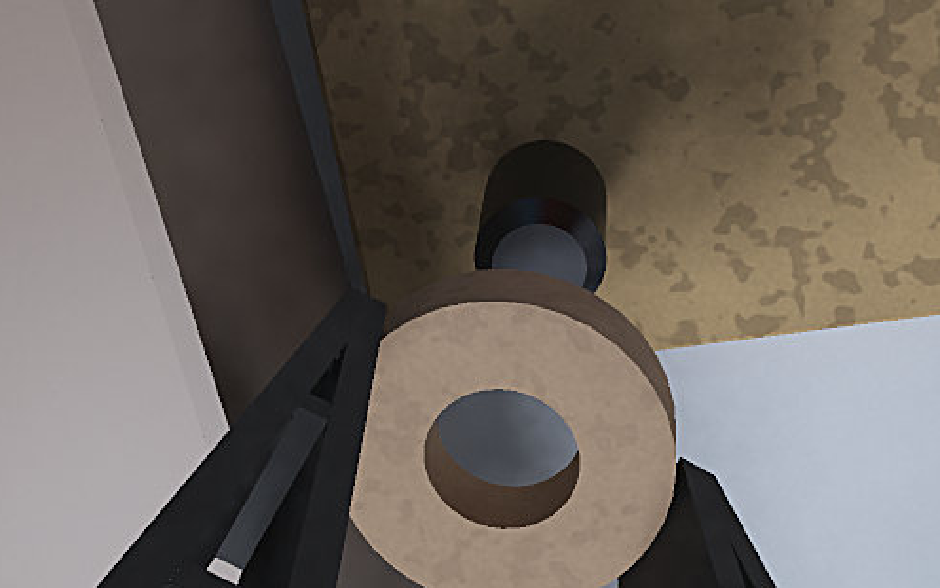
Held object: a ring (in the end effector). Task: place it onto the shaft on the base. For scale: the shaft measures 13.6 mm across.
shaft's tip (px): [539, 267]
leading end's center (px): [509, 419]
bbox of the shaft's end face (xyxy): [492, 223, 586, 309]
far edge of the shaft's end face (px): [534, 309]
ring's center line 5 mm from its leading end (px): [504, 447]
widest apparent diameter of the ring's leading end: 331 px
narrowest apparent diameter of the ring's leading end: 291 px
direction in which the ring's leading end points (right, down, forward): [0.11, -0.27, 0.96]
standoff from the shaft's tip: 10.0 mm
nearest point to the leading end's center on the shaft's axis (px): [534, 313]
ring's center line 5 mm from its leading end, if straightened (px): [506, 448]

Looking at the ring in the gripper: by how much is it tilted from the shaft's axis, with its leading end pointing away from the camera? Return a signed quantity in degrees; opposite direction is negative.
+1.0

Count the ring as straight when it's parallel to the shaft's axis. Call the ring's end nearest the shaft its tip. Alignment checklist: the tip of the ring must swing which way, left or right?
left

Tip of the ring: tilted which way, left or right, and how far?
2.7° to the right

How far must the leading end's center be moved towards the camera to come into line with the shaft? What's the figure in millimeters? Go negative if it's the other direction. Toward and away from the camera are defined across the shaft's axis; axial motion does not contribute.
+11.7

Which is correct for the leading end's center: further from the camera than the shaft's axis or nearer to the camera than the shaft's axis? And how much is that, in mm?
further, 11.7 mm
